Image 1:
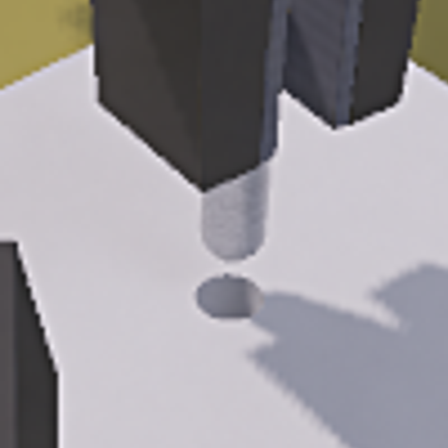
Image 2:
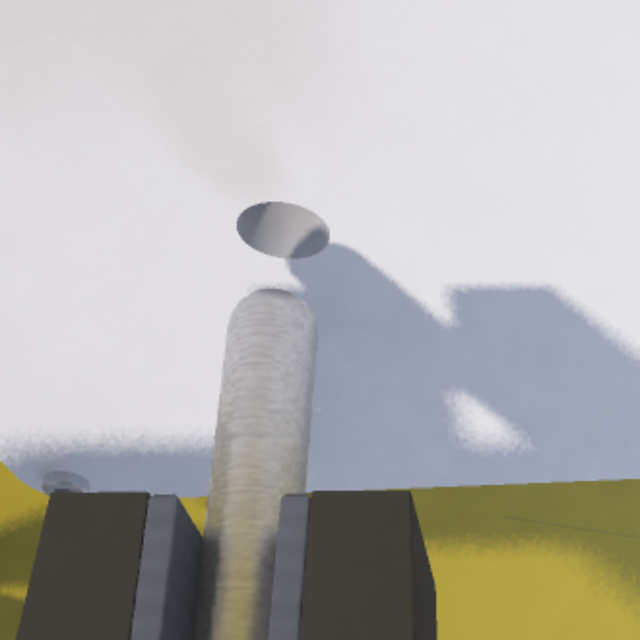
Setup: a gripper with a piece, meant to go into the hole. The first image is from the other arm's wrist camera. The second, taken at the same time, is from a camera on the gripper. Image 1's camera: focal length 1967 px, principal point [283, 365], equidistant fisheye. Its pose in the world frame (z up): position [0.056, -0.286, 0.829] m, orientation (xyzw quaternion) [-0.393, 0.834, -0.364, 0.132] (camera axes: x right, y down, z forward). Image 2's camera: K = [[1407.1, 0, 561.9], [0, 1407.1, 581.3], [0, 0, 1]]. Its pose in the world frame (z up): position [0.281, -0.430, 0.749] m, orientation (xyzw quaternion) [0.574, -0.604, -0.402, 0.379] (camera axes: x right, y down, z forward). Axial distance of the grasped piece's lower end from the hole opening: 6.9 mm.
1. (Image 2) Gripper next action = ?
It's lined up and straight, so guide it straight in.
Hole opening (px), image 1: [229, 297]
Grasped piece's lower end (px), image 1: [231, 253]
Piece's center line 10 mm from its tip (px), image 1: [236, 185]
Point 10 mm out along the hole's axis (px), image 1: [233, 232]
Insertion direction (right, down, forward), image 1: [-0.06, 0.71, 0.70]
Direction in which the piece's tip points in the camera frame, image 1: [-0.06, 0.71, 0.70]
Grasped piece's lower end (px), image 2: [276, 296]
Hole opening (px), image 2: [283, 231]
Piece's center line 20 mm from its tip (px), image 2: [255, 507]
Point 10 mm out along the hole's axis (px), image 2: [273, 328]
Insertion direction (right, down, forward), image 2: [0.00, -0.92, 0.39]
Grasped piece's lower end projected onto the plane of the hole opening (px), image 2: [283, 230]
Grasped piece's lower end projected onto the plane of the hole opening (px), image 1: [229, 297]
